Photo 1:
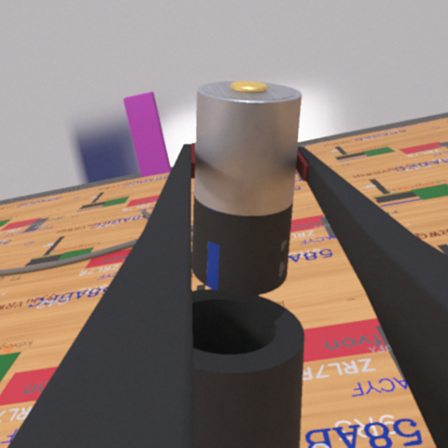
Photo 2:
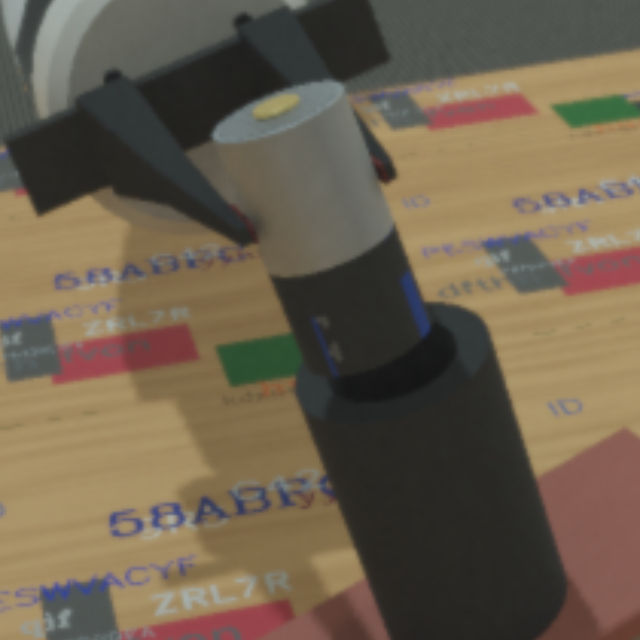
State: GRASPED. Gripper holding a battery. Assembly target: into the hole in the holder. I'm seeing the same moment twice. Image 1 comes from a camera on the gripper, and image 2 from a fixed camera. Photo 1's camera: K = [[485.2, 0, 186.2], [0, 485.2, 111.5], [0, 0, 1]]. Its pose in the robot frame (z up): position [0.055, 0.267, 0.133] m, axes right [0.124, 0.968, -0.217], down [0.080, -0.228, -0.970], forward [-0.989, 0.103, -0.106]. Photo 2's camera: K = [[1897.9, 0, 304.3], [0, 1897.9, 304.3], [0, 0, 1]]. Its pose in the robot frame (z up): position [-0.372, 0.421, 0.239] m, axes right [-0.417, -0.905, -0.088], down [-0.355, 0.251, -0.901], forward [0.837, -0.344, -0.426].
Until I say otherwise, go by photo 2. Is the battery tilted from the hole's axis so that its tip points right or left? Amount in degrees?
right, 2°
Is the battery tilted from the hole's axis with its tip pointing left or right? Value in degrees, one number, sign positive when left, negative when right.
-2
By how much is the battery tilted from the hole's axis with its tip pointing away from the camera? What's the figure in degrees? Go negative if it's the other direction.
-9
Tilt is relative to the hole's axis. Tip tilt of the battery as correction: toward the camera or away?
As correction, the tip should be tilted 9° away from the camera.
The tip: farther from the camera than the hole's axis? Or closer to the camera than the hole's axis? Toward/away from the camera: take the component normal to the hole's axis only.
closer
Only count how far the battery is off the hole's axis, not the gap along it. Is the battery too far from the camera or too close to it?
Too close to the camera, by 9.4 mm.
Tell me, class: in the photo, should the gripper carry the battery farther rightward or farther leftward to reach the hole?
It should carry it farther rightward.
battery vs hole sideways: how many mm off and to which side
3.1 mm, left
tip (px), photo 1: (238, 268)
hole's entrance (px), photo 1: (222, 324)
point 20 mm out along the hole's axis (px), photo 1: (225, 248)
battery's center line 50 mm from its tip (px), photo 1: (248, 89)
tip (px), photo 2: (368, 343)
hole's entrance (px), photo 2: (391, 360)
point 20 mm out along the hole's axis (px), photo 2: (362, 278)
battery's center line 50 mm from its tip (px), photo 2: (277, 110)
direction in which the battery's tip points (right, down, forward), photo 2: [0.35, 0.87, 0.35]
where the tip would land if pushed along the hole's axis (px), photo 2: (385, 389)
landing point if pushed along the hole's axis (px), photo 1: (237, 308)
